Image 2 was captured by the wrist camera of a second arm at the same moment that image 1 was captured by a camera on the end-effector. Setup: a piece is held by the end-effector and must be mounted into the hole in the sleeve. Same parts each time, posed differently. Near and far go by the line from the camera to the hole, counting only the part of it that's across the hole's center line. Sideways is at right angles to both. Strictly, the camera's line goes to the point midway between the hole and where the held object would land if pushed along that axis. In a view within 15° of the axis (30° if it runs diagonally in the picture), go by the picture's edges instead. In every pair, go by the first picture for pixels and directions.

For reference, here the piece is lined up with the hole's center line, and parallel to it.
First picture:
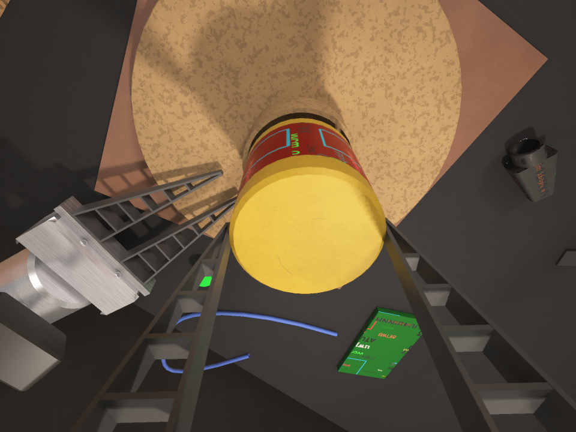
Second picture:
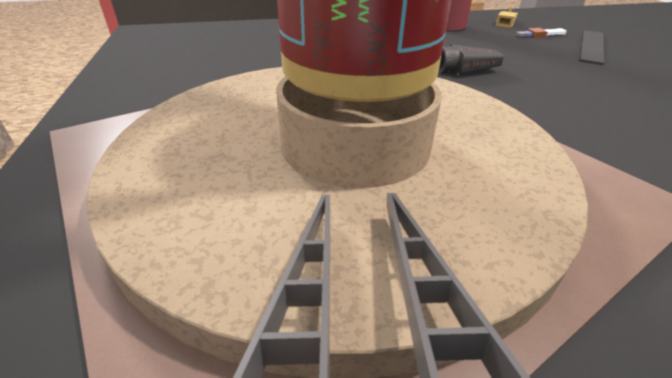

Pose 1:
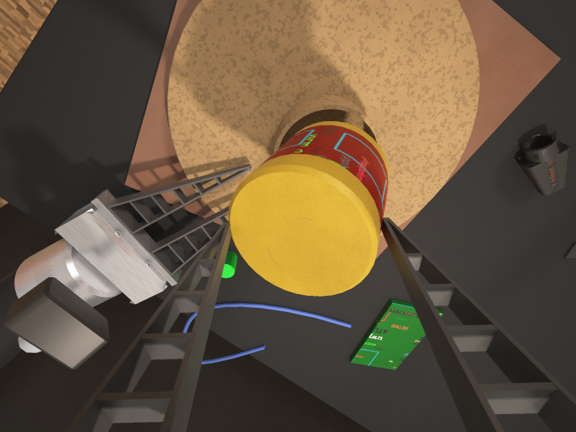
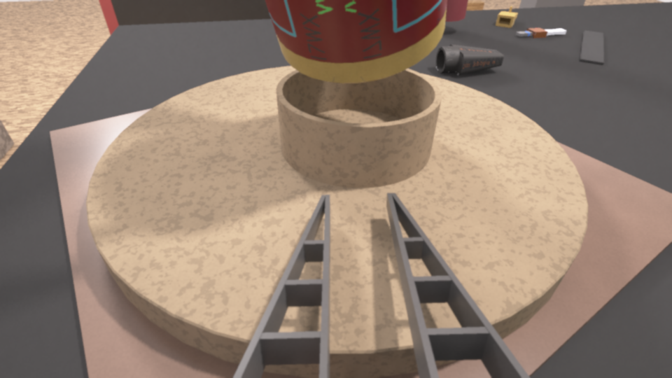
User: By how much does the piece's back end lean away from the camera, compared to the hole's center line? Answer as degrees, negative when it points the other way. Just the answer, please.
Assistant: -8
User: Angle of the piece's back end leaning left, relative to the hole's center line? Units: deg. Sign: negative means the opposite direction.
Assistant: 19
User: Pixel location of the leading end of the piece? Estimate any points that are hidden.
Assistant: (332, 175)
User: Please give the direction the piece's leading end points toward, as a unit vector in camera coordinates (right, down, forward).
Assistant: [0.34, -0.50, 0.80]

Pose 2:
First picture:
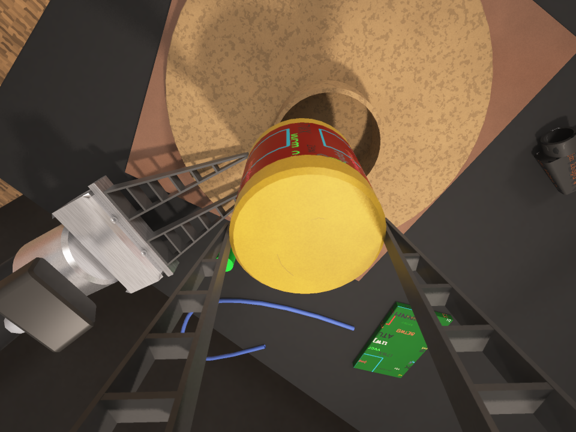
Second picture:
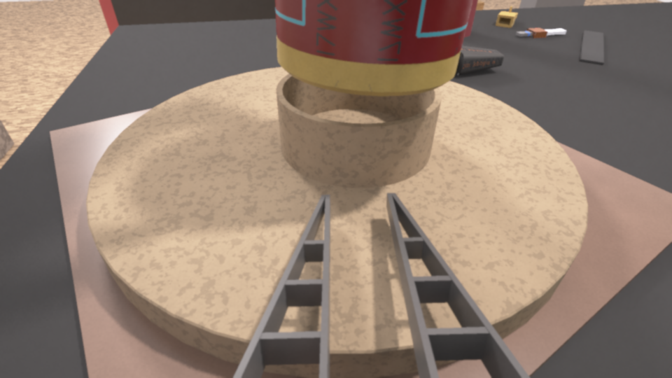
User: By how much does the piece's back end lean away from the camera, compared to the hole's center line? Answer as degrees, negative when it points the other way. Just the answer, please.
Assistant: 1
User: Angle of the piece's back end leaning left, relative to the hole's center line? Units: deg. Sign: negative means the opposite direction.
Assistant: -3
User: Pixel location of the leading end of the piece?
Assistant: (300, 172)
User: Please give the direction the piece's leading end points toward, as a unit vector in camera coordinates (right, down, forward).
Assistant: [-0.01, -0.54, 0.84]

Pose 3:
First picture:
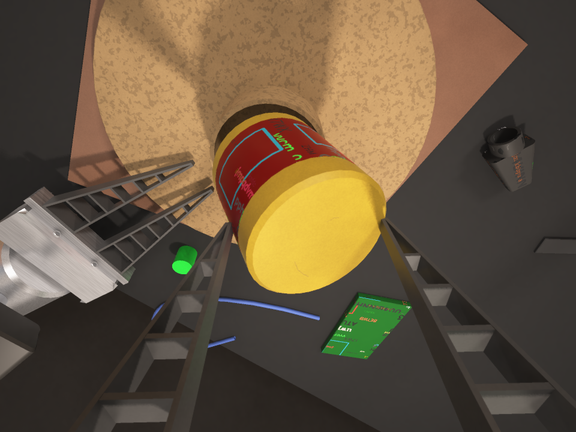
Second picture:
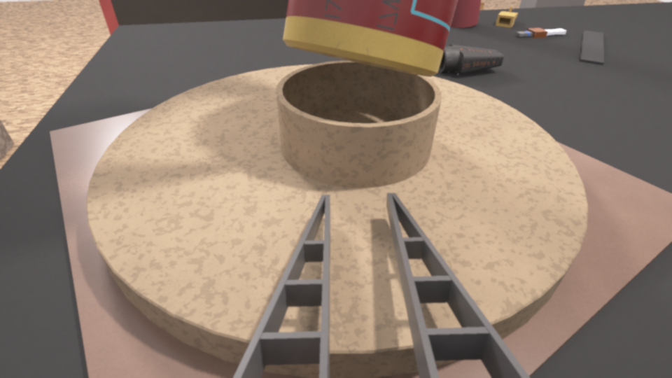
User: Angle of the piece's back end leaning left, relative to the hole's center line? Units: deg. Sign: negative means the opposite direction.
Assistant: -22
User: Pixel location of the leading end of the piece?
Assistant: (268, 167)
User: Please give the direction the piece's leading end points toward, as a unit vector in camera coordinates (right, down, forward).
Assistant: [-0.38, -0.57, 0.73]

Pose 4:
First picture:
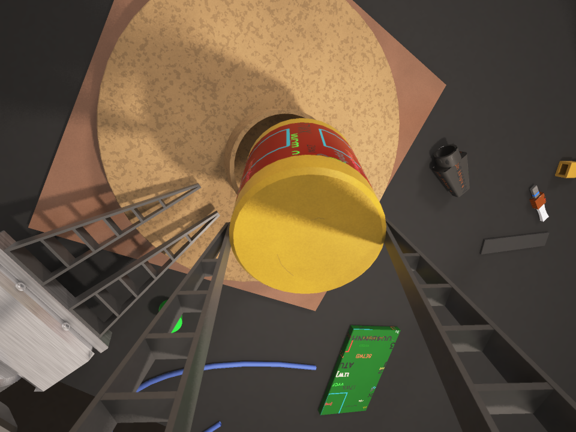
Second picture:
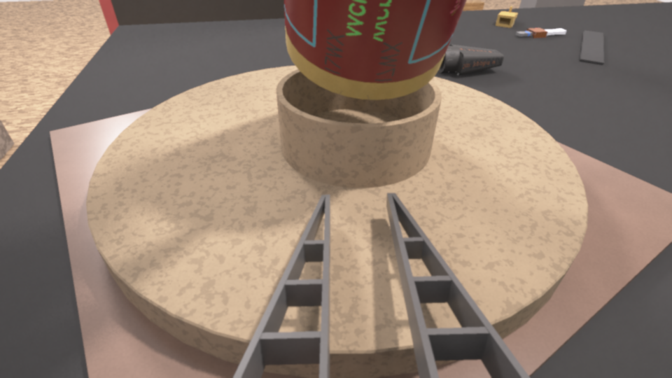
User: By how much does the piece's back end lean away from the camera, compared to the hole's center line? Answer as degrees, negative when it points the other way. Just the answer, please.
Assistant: -8
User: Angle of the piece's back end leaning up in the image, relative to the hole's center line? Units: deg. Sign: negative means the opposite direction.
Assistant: -20
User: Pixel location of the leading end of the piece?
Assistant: (300, 172)
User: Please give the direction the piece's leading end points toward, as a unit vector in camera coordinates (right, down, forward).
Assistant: [-0.01, -0.54, 0.84]

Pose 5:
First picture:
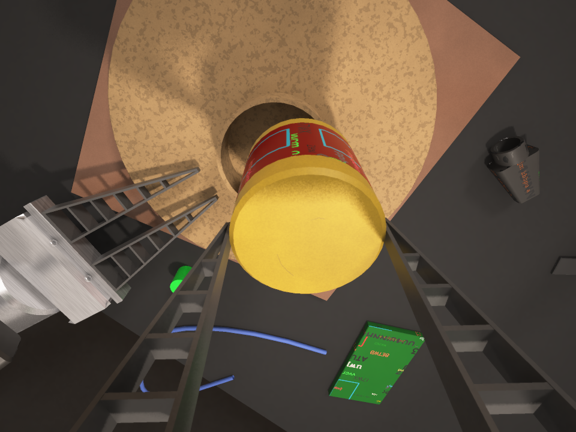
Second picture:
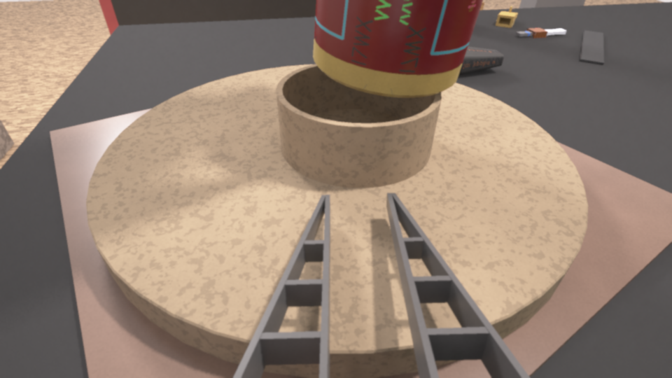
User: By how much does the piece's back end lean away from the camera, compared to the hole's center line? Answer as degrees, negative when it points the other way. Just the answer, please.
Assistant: 6
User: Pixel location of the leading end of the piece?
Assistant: (300, 172)
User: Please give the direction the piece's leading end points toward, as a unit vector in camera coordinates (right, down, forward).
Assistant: [-0.01, -0.54, 0.84]
